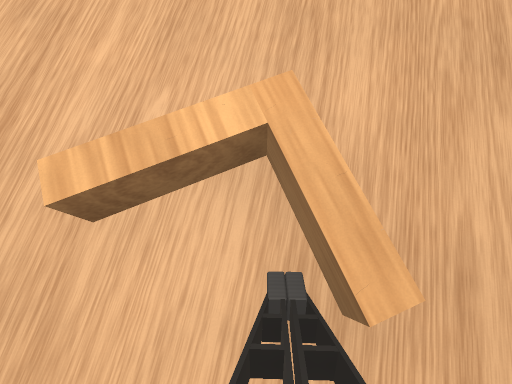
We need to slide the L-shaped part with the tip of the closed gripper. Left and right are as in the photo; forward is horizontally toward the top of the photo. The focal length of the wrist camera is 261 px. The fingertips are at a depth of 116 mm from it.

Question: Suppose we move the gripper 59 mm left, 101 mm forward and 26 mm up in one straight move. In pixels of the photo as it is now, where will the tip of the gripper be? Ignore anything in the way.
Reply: (157, 59)

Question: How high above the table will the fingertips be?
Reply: 31 mm

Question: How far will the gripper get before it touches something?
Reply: About 58 mm
